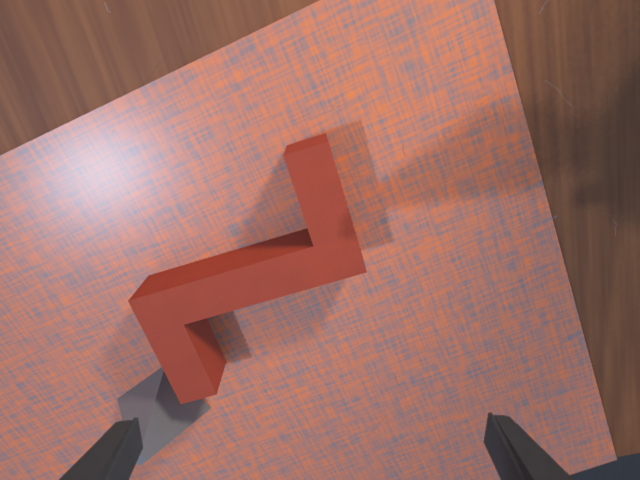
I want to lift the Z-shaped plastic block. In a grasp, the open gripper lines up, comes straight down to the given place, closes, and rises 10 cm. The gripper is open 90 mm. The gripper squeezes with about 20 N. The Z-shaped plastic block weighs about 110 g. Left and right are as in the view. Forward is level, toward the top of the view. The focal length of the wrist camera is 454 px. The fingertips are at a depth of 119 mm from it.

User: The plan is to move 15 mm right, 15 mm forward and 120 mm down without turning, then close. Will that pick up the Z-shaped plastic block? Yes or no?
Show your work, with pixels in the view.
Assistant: Open fingertips: (251, 229) and (432, 227)
Their height above the table: 16 mm
Way in: clear.
The fingers overlap it by 14 mm from their tips.
Width at the pads: 23 mm
Once gripped, the pads press on it about 15° from head-on.
Weight: about 110 g
Center of mass: (250, 274), 49 mm horizontally from the middle of where it's gripped
The pads can hold that.
Answer: Yes
